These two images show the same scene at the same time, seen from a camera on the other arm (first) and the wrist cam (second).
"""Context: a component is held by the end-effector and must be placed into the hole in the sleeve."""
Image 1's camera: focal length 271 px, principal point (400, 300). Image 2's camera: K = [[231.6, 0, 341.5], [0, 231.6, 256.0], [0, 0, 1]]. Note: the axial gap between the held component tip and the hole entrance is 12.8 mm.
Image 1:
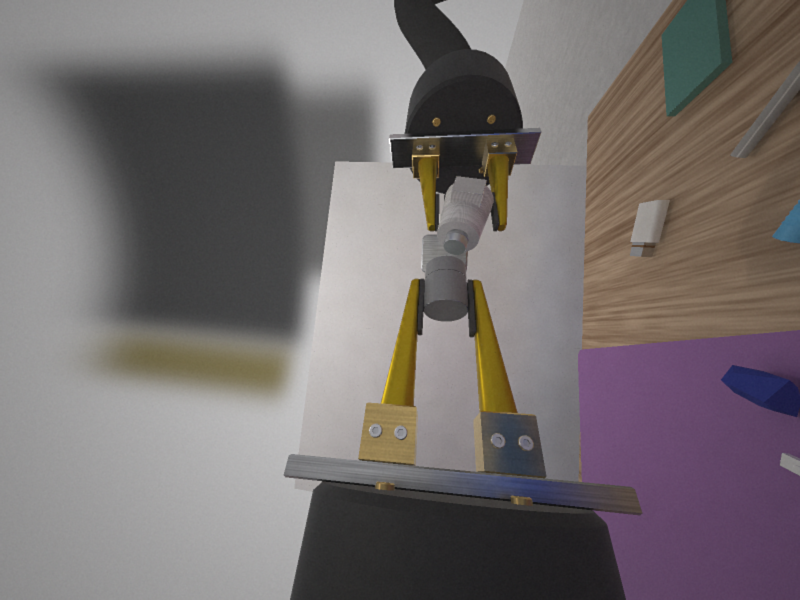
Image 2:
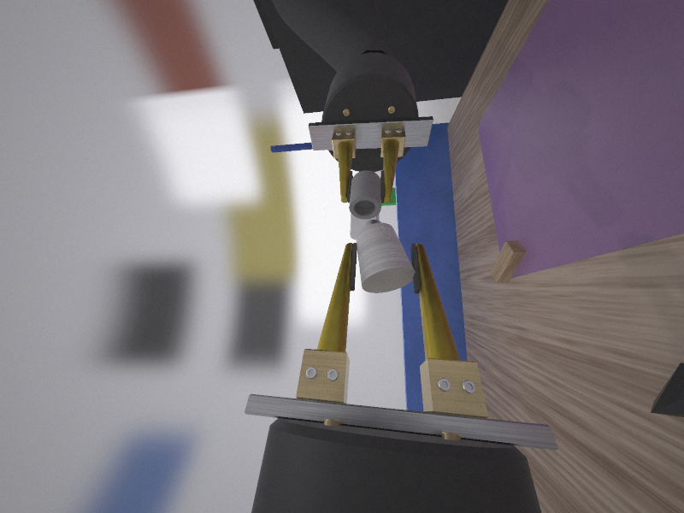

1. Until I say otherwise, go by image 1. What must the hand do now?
Tilt the component's tail end 14 degrees left, pivoting on its leading end. Move the component 4.6 mm left and 0.7 mm farther from the camera. Then slide it straight in.
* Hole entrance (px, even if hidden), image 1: (445, 268)
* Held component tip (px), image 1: (454, 247)
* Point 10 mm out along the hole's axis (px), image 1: (445, 253)
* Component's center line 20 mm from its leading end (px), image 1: (462, 220)
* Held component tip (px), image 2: (371, 226)
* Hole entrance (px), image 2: (364, 208)
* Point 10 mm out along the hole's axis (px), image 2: (364, 221)
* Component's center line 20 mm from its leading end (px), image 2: (380, 255)
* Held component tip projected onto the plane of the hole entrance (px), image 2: (372, 210)
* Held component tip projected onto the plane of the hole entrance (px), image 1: (454, 267)
